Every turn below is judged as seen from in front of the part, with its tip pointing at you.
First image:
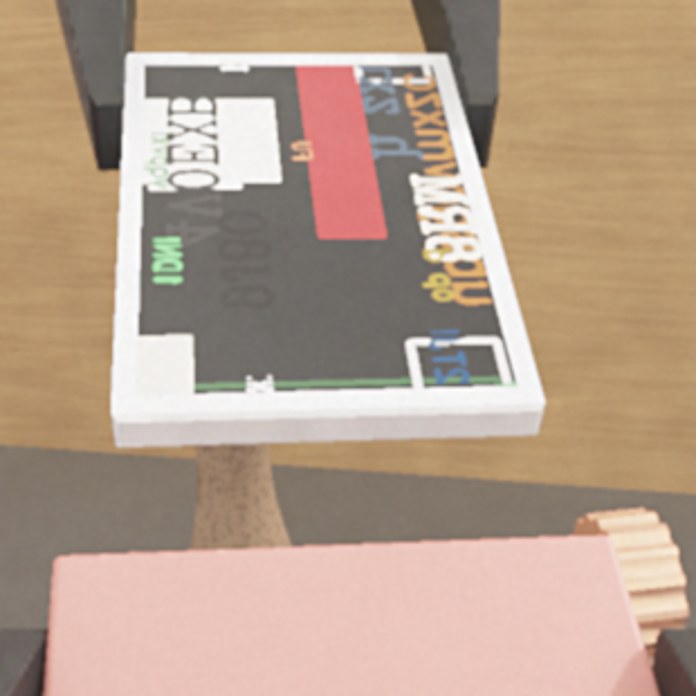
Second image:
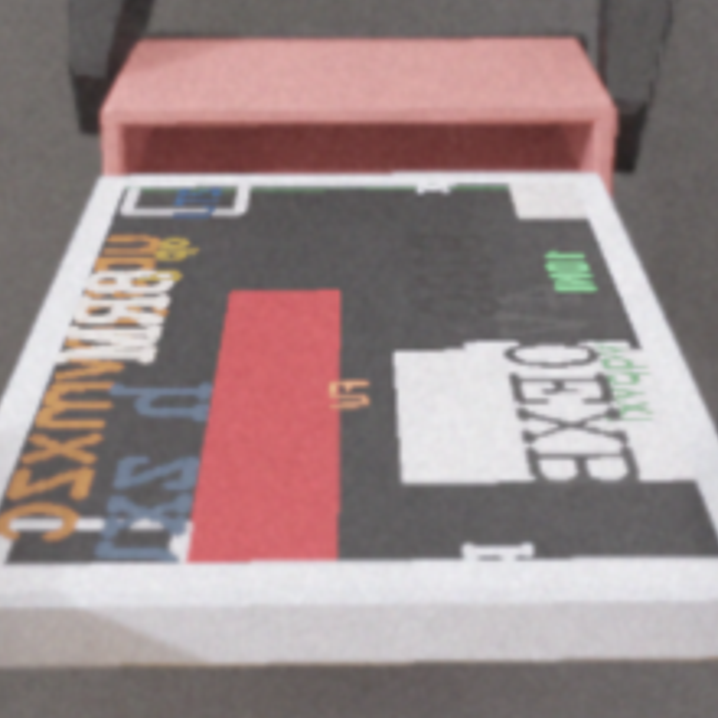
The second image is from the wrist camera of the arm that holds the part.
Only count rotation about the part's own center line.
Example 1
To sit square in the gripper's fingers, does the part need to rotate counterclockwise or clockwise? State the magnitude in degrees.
0°
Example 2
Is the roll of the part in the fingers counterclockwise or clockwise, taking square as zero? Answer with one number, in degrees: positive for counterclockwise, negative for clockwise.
0
